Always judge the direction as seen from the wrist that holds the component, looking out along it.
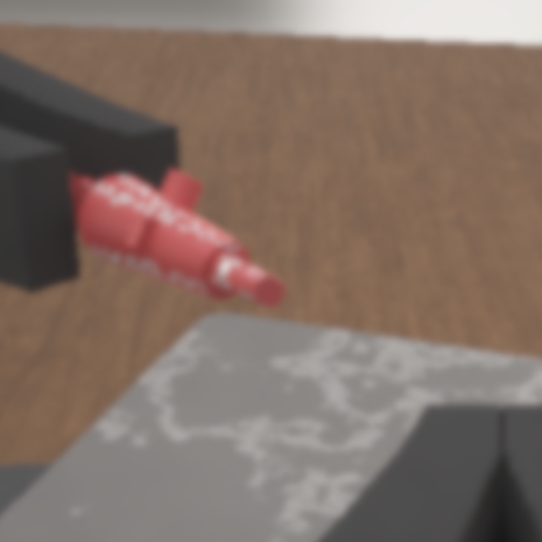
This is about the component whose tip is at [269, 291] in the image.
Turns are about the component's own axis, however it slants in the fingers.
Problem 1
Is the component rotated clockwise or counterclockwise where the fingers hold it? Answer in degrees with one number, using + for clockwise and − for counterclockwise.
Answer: -31
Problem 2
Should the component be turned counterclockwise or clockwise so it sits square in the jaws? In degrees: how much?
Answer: Clockwise, 31°
